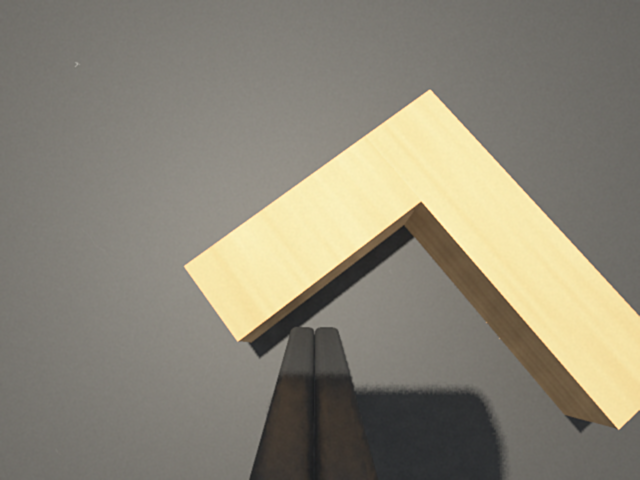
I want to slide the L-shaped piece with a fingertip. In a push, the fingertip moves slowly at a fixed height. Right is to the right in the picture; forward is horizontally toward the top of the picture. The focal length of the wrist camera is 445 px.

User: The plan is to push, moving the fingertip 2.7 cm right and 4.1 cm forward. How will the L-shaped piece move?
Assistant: It slides, and turns clockwise by about 15° (seen from above).

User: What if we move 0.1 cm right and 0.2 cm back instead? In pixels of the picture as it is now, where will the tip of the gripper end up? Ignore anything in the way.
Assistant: [316, 341]
